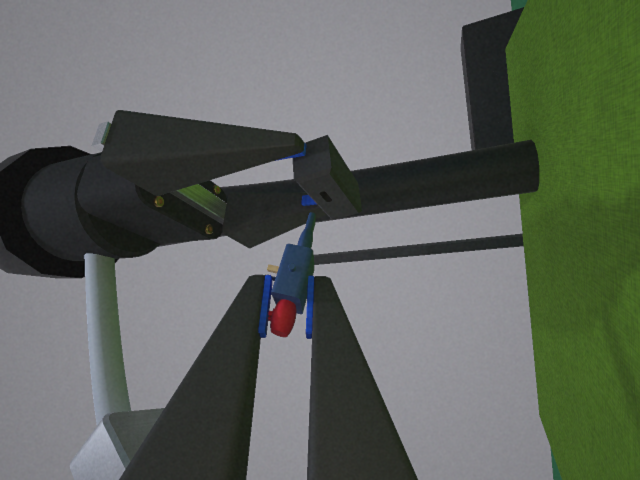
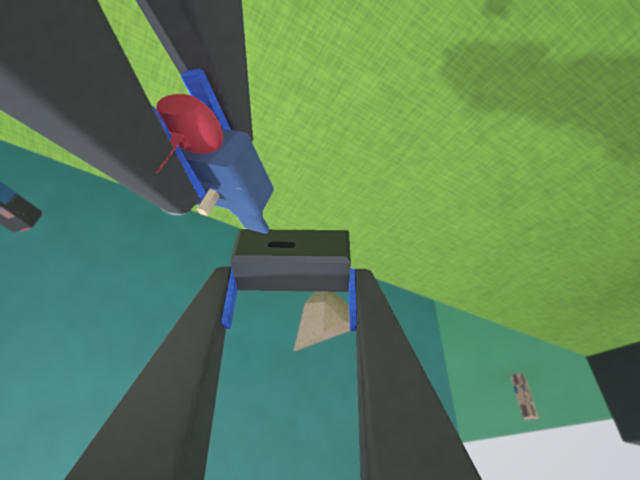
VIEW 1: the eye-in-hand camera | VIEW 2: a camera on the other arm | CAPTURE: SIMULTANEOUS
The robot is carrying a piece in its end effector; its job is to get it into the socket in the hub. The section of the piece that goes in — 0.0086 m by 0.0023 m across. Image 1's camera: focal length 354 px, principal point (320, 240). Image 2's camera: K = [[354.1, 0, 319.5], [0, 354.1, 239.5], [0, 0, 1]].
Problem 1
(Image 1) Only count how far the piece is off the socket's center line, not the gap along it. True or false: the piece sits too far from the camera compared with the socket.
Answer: False
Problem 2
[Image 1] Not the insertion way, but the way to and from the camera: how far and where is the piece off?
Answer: 4.1 mm too close to the camera
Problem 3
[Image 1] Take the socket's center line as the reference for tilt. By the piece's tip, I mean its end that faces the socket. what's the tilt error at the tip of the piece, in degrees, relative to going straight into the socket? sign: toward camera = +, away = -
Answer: -4.3°
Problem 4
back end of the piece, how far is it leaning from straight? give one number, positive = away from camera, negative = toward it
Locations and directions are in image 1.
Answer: -4.3°
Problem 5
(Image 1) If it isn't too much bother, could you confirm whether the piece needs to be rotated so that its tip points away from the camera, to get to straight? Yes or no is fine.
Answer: No
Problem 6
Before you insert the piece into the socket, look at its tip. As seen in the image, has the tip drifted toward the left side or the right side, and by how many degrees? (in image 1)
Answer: The right side, 18.2 degrees
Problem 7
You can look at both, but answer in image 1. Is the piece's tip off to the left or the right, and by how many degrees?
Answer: The right, 18.2°
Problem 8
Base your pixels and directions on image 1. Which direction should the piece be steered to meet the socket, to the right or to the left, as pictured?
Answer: It should be steered to the right.
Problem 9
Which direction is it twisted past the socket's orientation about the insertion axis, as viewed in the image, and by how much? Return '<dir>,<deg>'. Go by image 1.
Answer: clockwise,22.1
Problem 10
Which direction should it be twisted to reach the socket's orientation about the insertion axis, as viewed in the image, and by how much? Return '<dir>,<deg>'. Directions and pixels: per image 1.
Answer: counterclockwise,22.1
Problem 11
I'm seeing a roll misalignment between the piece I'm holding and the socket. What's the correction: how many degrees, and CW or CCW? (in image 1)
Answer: 22.1° CCW
